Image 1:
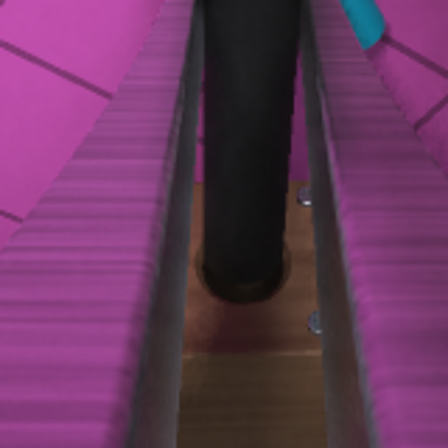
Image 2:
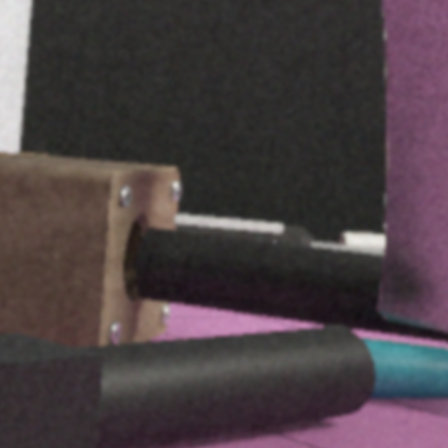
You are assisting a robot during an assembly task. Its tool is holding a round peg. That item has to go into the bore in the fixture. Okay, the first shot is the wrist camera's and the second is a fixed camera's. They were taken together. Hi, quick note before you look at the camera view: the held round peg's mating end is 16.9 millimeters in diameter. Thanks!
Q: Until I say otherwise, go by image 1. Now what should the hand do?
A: Shift the round peg 1.0 mm nearer to the camera. Then push it straight in.
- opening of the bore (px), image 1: (243, 260)
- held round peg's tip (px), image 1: (243, 248)
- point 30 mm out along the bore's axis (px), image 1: (242, 159)
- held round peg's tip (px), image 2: (148, 263)
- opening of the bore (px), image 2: (137, 257)
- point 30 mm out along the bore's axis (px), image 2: (267, 272)
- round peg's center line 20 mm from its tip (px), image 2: (234, 274)
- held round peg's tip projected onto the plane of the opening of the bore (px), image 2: (137, 262)
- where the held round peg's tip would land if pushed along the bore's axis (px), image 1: (243, 256)
